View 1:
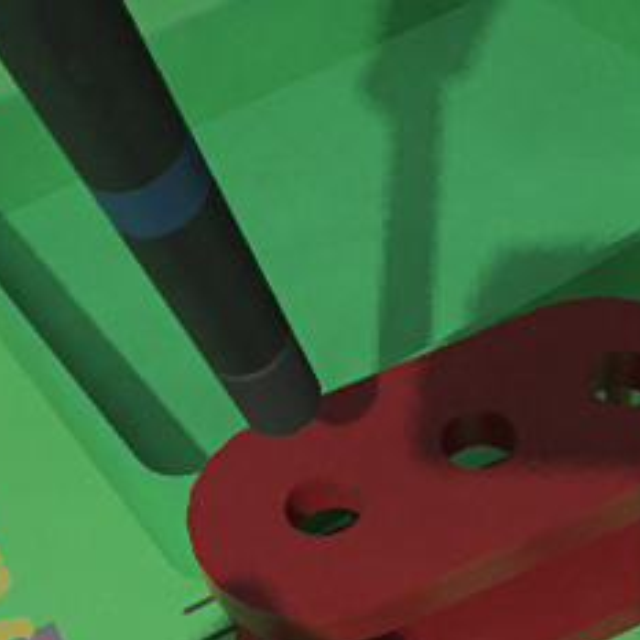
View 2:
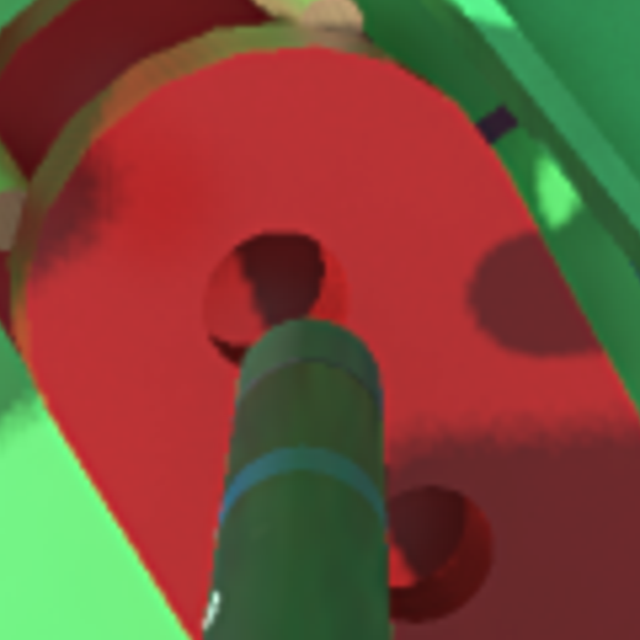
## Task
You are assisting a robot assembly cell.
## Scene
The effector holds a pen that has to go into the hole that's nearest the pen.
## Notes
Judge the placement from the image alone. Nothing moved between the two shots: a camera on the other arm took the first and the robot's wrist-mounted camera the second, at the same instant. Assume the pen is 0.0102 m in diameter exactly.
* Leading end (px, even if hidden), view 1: (284, 404)
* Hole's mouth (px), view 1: (324, 504)
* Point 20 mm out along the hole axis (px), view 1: (300, 401)
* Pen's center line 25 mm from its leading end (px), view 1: (208, 275)
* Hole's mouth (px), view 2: (276, 303)
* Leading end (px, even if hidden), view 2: (310, 385)
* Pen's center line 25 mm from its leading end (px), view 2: (305, 476)
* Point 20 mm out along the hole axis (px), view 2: (343, 386)
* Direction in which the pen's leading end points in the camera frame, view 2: [0.01, -0.20, 0.98]
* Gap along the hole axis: 22.7 mm
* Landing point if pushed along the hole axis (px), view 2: (236, 291)
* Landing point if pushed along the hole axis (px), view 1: (313, 521)
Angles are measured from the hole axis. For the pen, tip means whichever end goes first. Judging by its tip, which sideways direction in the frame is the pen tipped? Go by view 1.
Right
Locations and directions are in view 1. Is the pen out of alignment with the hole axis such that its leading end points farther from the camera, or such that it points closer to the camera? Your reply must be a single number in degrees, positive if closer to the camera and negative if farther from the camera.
-13
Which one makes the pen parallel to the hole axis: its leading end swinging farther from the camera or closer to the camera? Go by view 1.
Closer
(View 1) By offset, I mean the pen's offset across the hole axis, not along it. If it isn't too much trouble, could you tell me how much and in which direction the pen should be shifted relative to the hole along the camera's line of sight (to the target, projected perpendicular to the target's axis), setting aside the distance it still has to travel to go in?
2.7 mm away from the camera
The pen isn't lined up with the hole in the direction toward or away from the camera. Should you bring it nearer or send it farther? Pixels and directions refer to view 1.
Farther
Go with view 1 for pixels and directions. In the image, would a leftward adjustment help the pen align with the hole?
No
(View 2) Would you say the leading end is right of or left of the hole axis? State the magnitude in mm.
3.2 mm left
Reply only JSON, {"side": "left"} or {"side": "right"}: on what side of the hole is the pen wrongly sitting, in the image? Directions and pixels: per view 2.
{"side": "left"}
